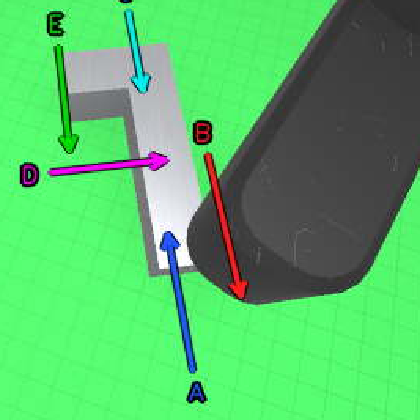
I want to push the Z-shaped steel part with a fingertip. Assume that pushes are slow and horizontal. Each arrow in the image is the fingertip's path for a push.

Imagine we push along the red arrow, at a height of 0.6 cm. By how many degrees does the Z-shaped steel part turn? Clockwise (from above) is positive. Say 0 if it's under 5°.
18
